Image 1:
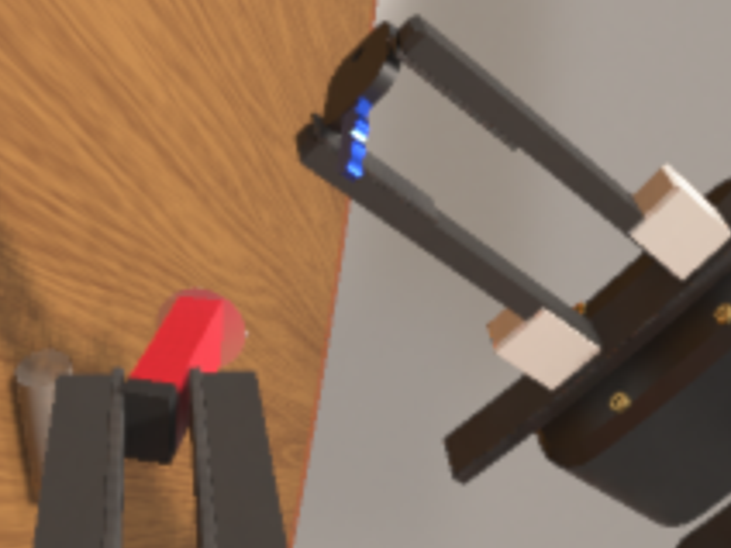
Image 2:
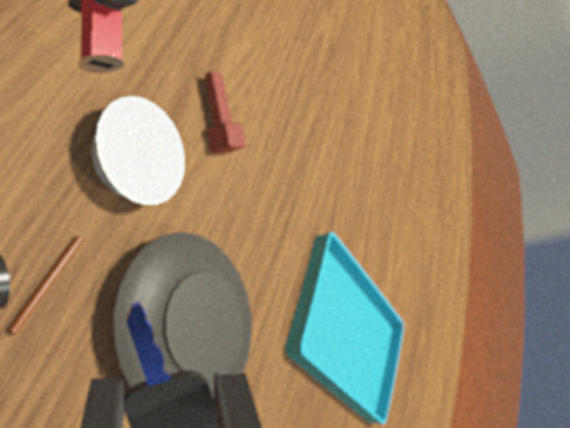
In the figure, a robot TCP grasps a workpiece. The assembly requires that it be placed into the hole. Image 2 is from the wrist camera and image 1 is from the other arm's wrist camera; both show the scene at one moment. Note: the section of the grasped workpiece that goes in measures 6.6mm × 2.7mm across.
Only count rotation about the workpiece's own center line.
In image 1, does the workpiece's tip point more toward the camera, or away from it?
toward
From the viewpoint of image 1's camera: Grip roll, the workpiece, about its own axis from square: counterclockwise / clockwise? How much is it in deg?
counterclockwise, 5°
